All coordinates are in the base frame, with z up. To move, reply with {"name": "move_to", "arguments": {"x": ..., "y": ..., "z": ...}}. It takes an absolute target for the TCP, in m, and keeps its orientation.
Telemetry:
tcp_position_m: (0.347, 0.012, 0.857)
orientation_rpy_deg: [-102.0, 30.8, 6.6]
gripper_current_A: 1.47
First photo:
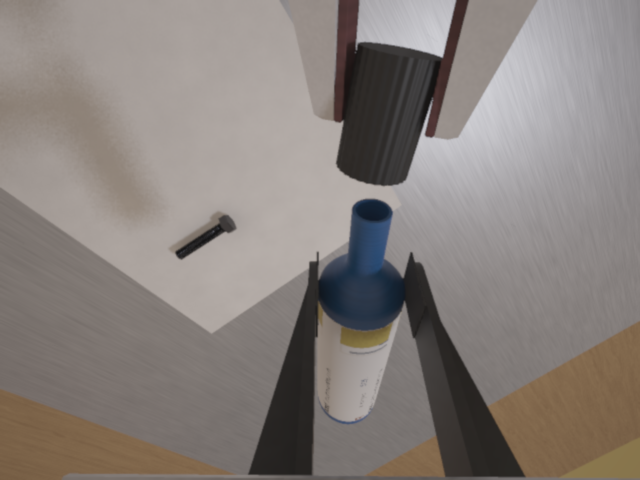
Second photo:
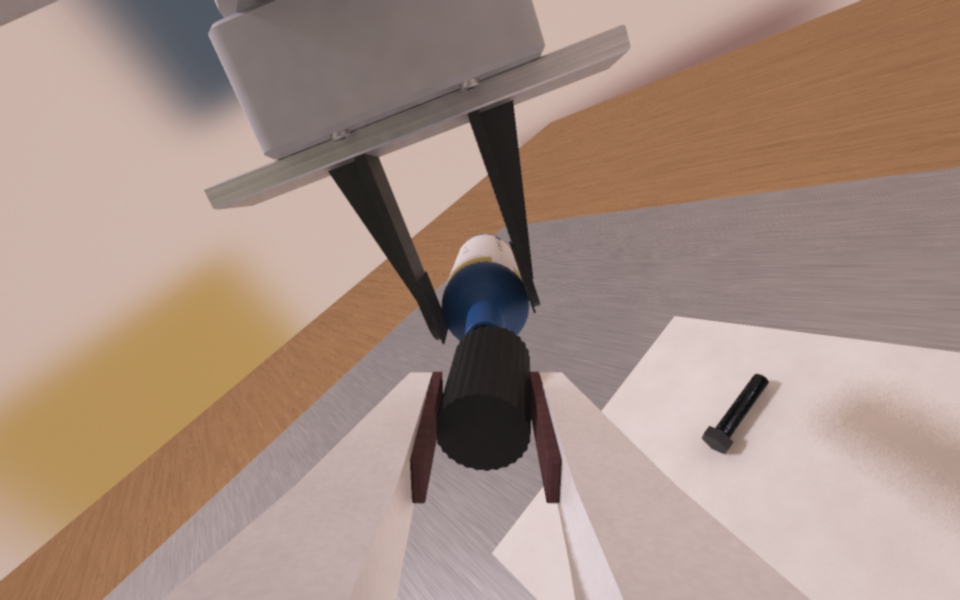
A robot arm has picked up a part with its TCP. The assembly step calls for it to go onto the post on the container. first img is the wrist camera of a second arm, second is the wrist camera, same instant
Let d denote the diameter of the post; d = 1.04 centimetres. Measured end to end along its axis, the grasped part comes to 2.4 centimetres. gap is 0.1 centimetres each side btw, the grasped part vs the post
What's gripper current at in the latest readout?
1.47 A
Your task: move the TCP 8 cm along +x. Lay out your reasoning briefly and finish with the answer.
Now at (0.347, 0.012, 0.857)
Move by (0.080, 0.000, 0.000)
x: 0.347 + 0.080 = 0.427
y: 0.012 + 0.000 = 0.012
z: 0.857 + 0.000 = 0.857
Answer: {"name": "move_to", "arguments": {"x": 0.427, "y": 0.012, "z": 0.857}}
